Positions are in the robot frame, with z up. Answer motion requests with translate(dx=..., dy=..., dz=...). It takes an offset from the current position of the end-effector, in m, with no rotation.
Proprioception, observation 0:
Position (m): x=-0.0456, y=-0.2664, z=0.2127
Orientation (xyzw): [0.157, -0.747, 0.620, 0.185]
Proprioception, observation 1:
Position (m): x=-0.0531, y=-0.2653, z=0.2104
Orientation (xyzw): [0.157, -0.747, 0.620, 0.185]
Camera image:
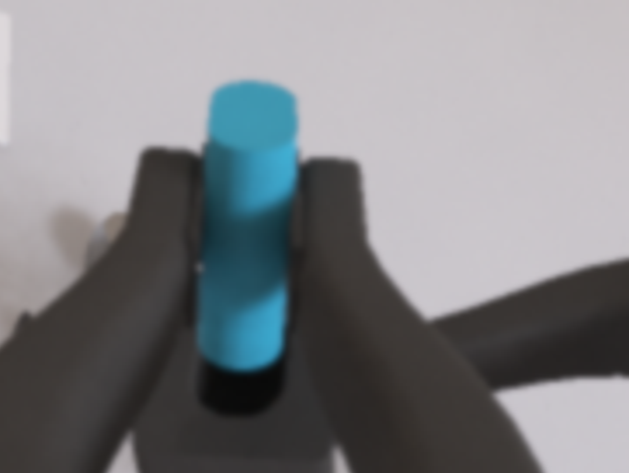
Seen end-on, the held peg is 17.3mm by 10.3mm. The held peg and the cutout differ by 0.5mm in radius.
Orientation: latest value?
[0.157, -0.747, 0.620, 0.185]

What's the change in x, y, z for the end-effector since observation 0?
x=-0.0075, y=0.0011, z=-0.0023

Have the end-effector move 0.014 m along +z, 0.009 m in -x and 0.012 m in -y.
translate(dx=-0.0090, dy=-0.0120, dz=0.0140)
